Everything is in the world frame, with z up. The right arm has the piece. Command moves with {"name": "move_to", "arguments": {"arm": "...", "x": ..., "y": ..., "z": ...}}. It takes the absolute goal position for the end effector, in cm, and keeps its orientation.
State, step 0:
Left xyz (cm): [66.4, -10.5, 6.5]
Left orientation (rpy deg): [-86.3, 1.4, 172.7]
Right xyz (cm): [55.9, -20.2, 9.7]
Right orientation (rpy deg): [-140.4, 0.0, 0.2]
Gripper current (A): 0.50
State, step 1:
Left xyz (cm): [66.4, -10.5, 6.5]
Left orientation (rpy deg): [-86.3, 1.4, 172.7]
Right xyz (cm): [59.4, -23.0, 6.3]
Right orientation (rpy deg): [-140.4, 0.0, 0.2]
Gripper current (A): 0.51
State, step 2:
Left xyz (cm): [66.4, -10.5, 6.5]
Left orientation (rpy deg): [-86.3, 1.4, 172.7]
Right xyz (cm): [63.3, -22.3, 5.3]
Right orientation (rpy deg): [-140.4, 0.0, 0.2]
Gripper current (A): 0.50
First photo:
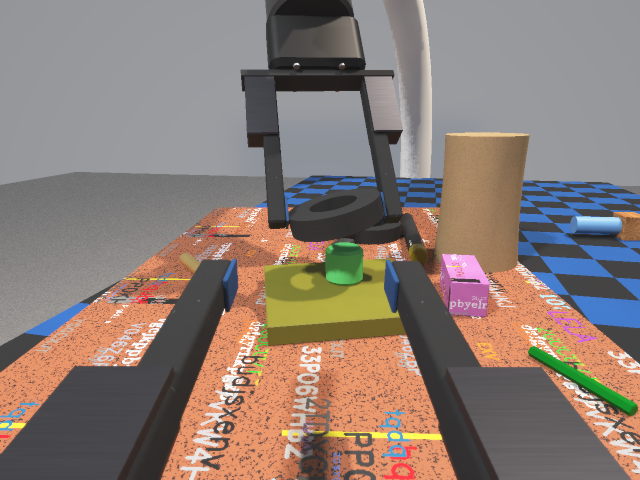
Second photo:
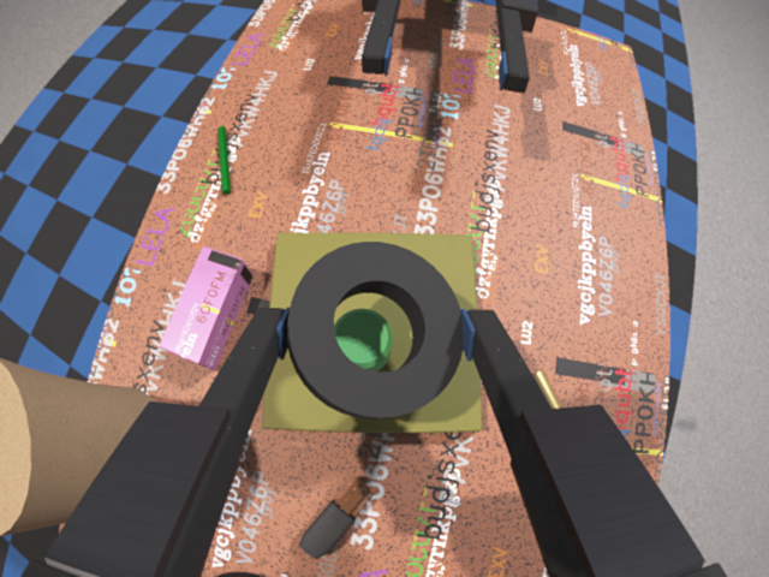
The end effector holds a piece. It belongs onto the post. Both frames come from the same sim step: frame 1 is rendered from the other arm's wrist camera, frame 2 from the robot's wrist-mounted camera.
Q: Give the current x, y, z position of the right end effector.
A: [63.3, -22.3, 5.3]
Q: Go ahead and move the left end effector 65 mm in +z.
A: {"name": "move_to", "arguments": {"arm": "left", "x": 66.4, "y": -10.5, "z": 13.0}}
